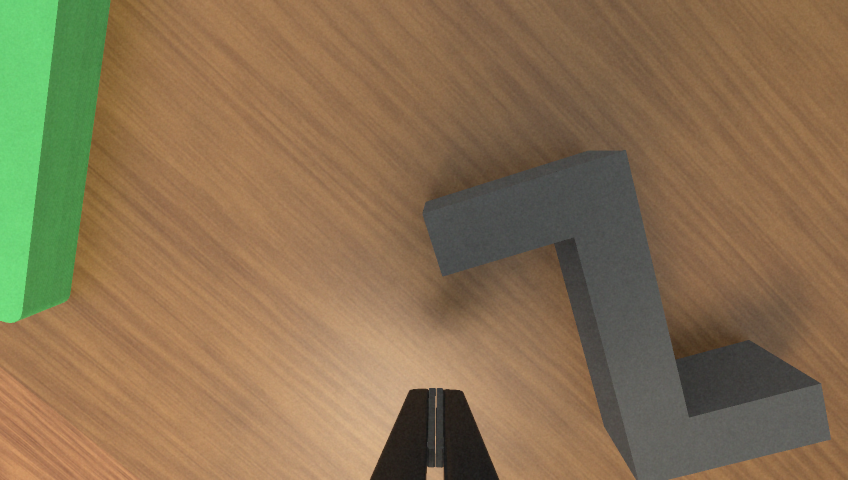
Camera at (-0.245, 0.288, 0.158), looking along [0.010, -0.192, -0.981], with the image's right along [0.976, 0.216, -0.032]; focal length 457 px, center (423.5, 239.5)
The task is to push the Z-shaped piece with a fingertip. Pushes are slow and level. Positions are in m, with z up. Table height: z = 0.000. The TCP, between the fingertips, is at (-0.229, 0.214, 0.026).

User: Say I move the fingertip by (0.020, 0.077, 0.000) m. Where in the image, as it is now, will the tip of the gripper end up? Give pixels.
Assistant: (563, 169)

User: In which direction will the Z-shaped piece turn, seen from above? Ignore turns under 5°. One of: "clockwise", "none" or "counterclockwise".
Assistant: clockwise

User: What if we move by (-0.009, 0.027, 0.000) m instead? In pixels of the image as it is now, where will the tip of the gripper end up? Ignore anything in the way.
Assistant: (427, 312)

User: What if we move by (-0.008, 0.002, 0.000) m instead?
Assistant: (413, 385)
